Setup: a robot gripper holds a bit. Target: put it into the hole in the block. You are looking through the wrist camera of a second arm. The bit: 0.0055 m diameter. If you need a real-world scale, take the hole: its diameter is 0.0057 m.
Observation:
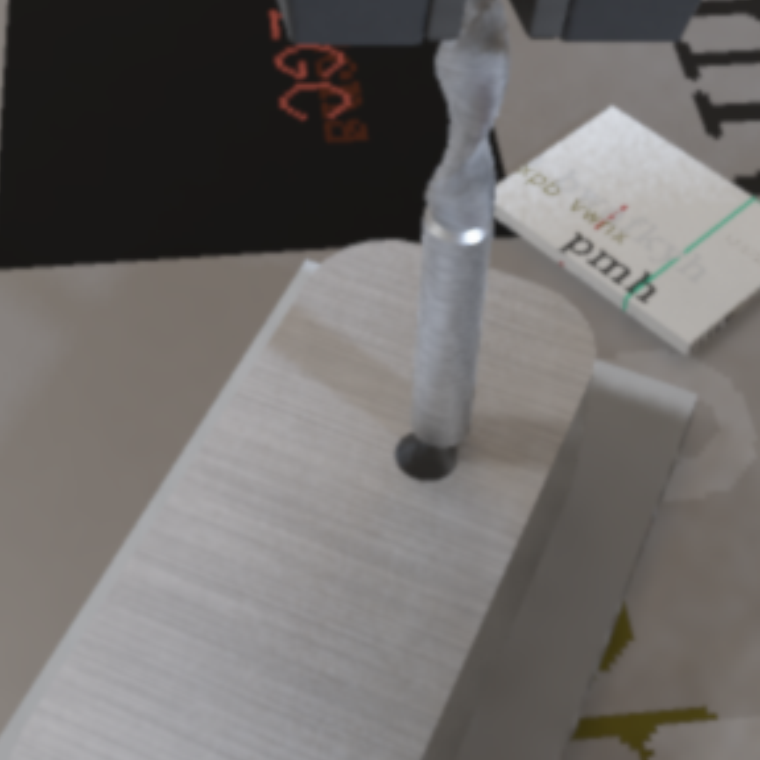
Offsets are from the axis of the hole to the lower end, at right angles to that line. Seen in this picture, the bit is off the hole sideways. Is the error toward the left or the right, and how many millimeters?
Toward the right, 1 mm
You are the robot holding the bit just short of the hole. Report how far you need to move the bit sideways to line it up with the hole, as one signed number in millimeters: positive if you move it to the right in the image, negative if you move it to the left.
-1 mm
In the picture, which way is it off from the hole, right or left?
right
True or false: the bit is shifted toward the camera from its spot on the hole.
False
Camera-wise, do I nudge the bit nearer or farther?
nearer
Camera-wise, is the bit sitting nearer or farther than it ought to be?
farther
